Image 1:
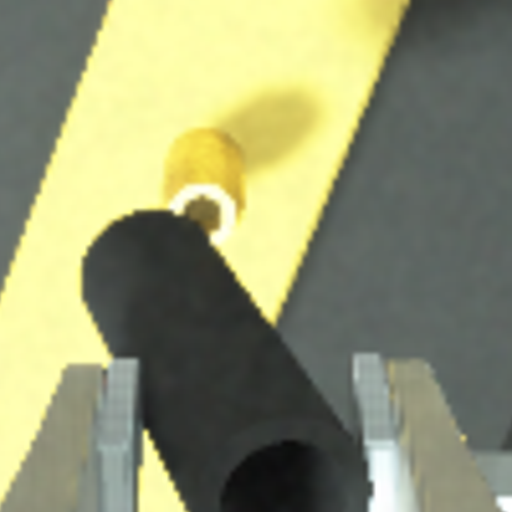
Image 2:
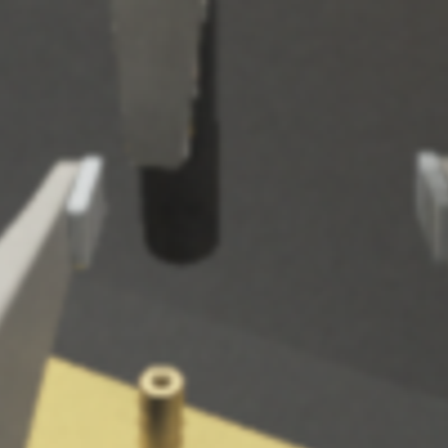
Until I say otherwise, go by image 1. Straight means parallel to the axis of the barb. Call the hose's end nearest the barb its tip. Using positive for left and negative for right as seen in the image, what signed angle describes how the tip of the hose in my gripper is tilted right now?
13°

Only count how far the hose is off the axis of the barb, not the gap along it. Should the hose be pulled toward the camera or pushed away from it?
pushed

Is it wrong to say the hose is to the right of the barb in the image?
Yes

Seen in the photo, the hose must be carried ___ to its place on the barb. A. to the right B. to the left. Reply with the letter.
A

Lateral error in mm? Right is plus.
-4.2 mm
